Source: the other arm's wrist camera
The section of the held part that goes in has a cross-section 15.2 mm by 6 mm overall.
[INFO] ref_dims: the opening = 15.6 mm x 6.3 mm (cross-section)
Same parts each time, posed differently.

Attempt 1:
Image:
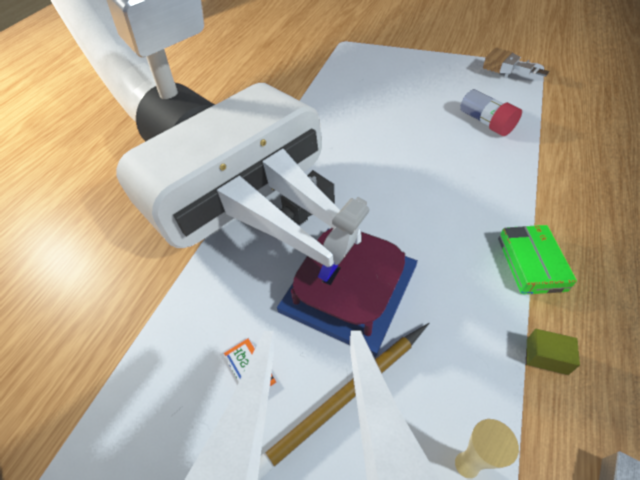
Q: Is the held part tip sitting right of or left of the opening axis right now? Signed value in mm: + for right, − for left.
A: -3
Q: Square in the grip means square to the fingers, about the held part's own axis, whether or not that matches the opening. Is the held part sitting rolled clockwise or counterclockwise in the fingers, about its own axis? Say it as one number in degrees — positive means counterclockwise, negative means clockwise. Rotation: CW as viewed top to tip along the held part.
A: +17
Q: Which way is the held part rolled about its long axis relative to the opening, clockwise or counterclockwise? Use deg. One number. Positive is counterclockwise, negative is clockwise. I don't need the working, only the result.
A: -2
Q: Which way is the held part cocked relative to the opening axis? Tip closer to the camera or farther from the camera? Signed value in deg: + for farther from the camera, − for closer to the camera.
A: -4

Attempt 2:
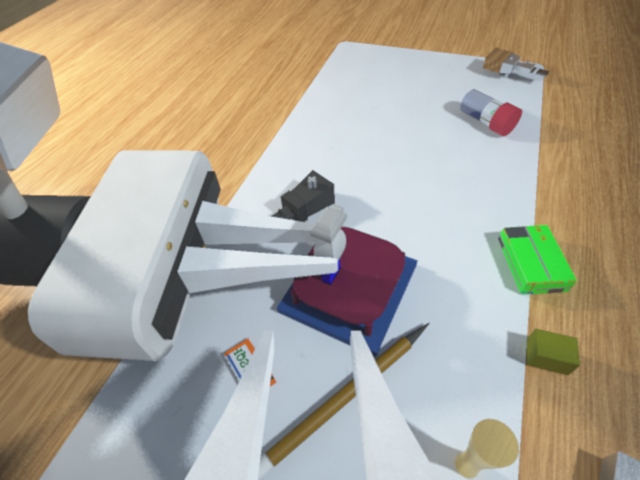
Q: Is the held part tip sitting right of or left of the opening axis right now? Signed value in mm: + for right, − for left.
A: 0
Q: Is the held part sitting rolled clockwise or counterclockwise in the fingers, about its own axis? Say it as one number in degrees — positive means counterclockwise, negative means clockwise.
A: -23
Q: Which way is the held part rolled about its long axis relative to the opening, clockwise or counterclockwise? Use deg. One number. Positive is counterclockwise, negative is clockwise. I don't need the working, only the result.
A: 0
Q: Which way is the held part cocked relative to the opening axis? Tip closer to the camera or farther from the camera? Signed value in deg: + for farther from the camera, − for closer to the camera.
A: 0

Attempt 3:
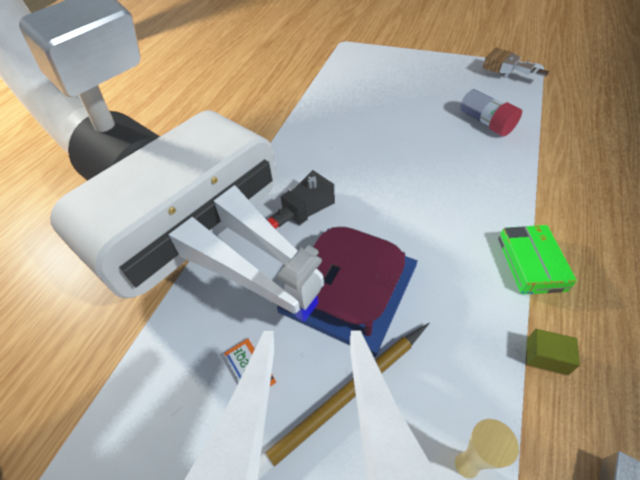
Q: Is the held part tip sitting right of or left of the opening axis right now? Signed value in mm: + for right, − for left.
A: -18
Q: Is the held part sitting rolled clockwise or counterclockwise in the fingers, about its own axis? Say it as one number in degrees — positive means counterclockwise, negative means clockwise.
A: +5
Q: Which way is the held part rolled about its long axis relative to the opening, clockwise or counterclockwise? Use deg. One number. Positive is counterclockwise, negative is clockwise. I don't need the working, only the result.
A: -8
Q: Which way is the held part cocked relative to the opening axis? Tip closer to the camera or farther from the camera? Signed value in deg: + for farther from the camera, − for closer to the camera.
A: +4

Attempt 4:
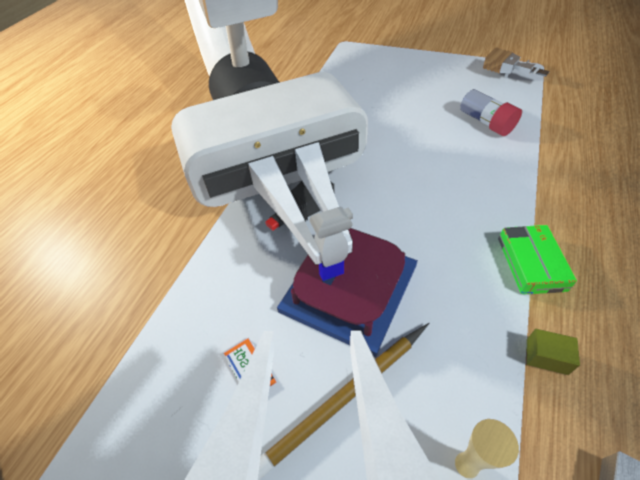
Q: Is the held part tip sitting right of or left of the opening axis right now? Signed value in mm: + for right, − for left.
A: 0
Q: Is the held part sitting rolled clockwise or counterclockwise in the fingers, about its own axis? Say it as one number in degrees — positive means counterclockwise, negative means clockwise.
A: 0
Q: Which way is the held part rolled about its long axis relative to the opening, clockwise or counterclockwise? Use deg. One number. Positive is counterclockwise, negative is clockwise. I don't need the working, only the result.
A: -40
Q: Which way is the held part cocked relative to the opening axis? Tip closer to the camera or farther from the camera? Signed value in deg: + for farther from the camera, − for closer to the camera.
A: -2

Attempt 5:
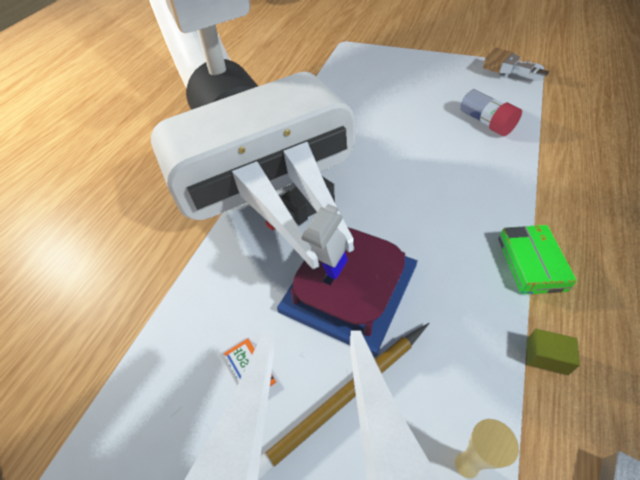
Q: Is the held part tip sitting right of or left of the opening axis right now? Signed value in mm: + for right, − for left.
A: +4
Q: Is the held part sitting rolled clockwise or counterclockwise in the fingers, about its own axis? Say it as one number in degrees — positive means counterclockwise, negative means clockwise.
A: +30
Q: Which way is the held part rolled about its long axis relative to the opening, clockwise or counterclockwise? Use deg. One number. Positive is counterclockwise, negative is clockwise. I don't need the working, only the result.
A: -5
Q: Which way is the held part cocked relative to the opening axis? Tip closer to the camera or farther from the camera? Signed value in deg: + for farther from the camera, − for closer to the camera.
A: +9

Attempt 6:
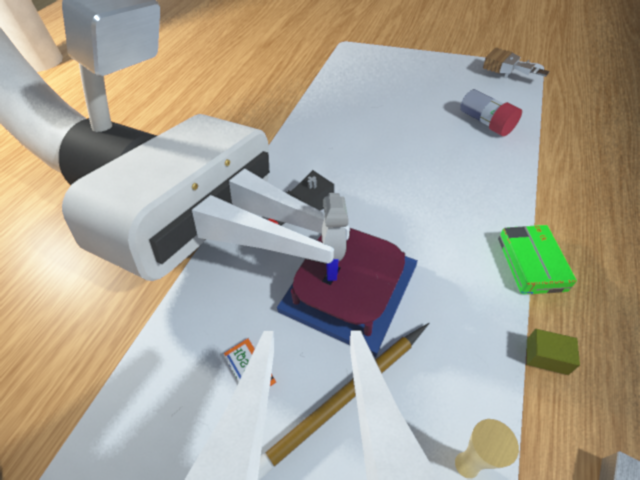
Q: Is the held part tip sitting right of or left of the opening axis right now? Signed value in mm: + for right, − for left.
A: 0
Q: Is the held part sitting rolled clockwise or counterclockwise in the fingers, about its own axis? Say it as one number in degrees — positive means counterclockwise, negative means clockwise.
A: +30
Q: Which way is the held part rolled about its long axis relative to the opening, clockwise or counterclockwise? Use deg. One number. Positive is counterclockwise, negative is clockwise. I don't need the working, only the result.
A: +30
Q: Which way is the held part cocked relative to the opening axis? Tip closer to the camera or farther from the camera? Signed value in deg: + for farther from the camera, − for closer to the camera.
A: -10
